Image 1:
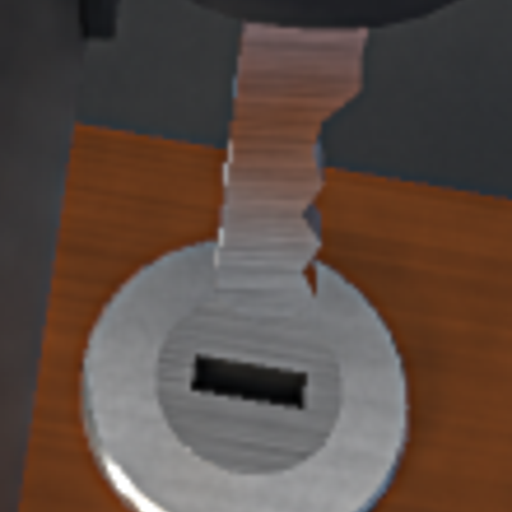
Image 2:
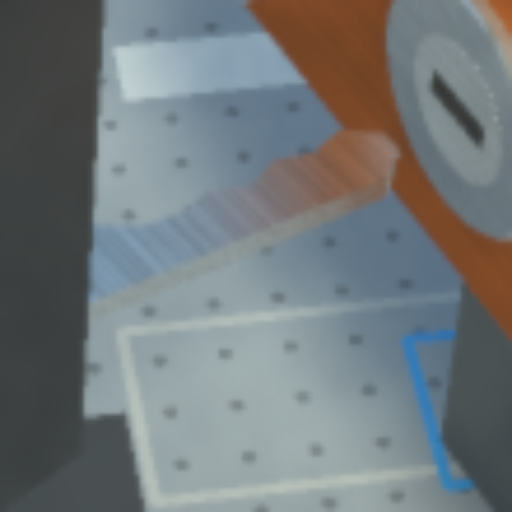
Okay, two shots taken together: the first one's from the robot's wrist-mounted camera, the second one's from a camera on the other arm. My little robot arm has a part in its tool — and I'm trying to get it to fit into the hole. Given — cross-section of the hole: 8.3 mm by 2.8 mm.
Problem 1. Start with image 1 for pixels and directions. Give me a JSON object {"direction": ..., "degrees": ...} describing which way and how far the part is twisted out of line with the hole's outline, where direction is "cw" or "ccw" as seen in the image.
{"direction": "ccw", "degrees": 5}
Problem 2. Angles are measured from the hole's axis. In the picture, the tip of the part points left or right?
right
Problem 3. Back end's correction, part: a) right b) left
a
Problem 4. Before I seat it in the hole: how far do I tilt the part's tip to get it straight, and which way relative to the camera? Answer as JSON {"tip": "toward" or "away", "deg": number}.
{"tip": "toward", "deg": 5}
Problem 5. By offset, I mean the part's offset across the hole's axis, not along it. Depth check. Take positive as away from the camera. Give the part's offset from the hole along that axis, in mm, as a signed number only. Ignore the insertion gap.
+1.7
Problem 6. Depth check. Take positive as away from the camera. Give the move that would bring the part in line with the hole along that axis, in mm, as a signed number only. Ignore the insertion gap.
-1.7
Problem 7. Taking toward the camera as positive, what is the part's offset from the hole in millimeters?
-1.7 mm
